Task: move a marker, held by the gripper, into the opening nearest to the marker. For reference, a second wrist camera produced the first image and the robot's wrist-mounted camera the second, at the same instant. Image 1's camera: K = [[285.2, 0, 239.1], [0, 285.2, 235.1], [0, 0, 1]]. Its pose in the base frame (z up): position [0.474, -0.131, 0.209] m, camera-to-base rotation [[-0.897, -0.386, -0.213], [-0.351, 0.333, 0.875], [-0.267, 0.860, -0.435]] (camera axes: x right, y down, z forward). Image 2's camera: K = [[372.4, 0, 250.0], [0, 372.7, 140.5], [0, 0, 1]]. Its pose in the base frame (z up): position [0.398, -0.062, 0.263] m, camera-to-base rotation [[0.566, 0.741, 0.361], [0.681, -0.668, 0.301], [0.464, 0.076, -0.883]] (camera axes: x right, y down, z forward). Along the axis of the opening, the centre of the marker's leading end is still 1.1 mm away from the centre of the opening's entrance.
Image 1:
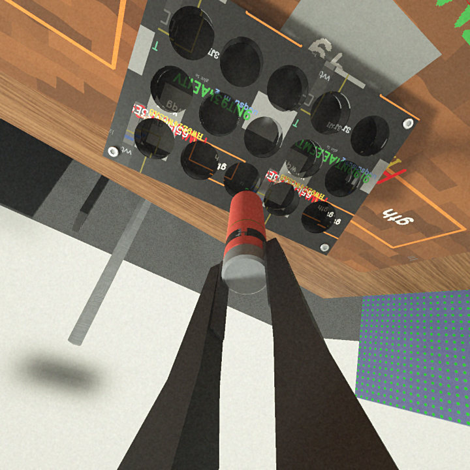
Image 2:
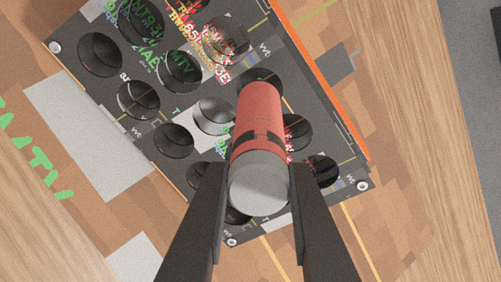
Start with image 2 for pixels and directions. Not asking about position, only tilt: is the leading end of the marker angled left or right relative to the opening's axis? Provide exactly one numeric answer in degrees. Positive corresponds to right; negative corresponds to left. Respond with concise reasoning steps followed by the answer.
Leading end at [259, 79]
50 mm back along its center line: [259, 125]
If it were straight, that would be at [246, 129]
The difference has a component of 11.3 px right
At about 2.76 px/mm, that's 11.3 / 2.76 = 4.1 mm
Its rear end leans asin(4.1 / 50) = 5° that way, so its leading end points left
Final answer: -5

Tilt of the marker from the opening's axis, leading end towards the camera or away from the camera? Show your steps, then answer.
If it were straight, the marker would be seen about 22° from end-on
It's seen about 19° from end-on
Its rear end leans 22 - 19 = 3° towards the camera, so its leading end points away from the camera
Final answer: away

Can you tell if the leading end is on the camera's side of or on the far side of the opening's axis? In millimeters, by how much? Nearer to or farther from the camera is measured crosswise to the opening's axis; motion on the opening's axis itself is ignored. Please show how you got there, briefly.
Image 2: leading end at [259, 79], opening at [259, 90]
Image 1: leading end at [246, 189], opening at [242, 181]
Let g be the gap along the axis, d the offset away from image 2's camera, and s the offset to the right in image 2
s ≈ -1.3 mm
In image 2 it looks -4.8 mm out along the axis: 0.4 g + 0.92 d + 0.01 s = -4.8
In image 1 it looks 5.6 mm out along the axis: 0.24 g - 0.97 d + 0.09 s = 5.6
Solving: g = 1.0 mm, d = -5.6 mm
Final answer: camera's side, 5.6 mm
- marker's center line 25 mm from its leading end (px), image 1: [246, 204]
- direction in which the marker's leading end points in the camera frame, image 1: [0.02, -0.48, 0.88]
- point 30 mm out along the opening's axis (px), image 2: [252, 117]
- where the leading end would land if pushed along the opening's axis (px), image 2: [259, 78]
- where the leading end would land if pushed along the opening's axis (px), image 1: [246, 189]
